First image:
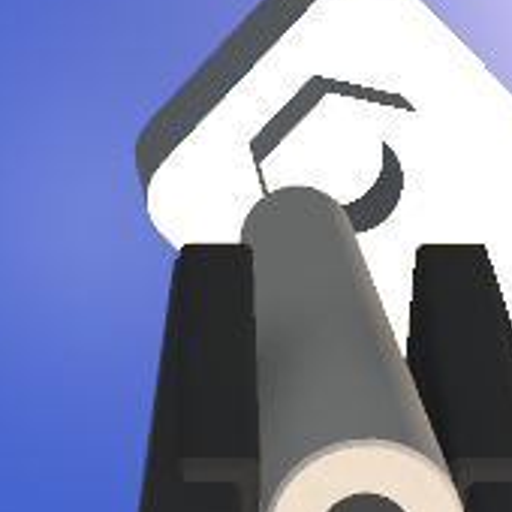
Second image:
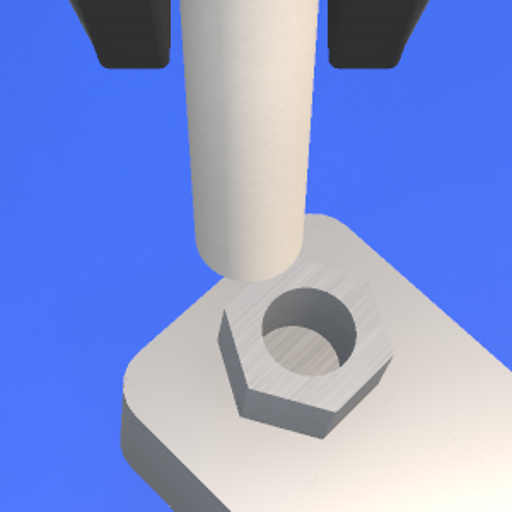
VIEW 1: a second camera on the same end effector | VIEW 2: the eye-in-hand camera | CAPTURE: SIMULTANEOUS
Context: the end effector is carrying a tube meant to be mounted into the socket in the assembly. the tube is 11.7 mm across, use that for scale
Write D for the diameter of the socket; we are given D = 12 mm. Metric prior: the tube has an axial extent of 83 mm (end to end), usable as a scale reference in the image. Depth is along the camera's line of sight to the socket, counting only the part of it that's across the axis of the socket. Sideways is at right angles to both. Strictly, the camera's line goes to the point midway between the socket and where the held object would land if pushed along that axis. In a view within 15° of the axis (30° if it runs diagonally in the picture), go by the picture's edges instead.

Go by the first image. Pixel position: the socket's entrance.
[352, 184]

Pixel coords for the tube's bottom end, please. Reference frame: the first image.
[296, 242]

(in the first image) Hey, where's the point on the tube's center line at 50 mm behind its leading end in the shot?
[327, 377]

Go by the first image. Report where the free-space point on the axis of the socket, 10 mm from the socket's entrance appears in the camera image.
[368, 207]

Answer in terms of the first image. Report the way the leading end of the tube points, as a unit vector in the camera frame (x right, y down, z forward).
[0.00, -0.30, 0.95]

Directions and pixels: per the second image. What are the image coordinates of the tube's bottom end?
[249, 235]

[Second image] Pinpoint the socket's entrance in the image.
[309, 331]

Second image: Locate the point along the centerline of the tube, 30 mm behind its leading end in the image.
[249, 51]

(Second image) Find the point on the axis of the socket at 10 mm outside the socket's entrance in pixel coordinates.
[321, 297]

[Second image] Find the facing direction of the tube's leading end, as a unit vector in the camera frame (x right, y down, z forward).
[0.00, 0.55, 0.84]

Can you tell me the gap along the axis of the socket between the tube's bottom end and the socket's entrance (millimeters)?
23.7 mm

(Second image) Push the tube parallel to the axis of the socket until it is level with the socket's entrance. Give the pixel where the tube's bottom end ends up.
[228, 323]

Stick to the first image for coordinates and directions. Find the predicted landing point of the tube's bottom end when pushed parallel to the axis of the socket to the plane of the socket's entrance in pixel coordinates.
[264, 182]

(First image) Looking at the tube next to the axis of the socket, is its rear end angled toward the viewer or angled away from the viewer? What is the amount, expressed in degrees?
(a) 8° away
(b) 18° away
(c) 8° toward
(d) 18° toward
c

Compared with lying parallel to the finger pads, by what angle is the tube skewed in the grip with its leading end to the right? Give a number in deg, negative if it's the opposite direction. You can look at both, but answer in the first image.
0

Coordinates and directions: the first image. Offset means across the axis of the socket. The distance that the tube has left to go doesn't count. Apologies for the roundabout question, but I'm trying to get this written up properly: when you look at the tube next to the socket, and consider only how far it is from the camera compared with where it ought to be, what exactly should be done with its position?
Move it farther from the camera

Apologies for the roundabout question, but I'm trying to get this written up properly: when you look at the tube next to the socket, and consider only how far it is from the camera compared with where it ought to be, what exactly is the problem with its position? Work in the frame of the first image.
It's too close to the camera

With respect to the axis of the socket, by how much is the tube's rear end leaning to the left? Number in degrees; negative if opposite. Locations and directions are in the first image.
3

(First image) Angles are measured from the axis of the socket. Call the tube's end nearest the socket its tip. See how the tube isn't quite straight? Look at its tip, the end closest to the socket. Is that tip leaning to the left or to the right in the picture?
Right
